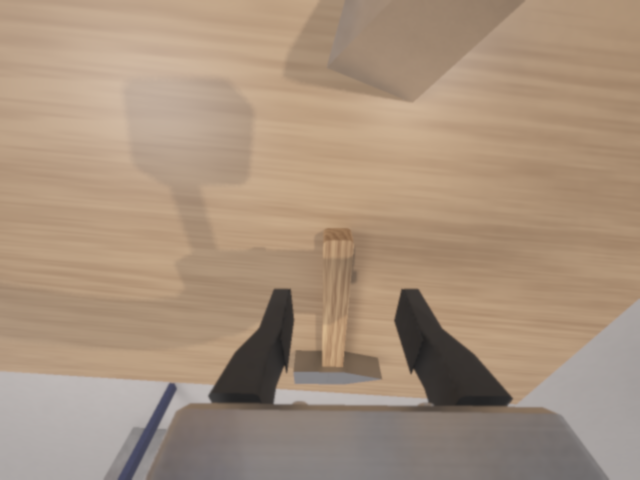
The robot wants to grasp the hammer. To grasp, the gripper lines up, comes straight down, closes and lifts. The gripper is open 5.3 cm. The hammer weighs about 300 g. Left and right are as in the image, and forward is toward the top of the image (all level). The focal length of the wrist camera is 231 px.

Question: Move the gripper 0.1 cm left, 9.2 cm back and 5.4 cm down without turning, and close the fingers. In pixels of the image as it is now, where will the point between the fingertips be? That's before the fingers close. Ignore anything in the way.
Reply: (333, 329)

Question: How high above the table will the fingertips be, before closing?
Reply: 0.7 cm

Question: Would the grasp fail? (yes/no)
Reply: no
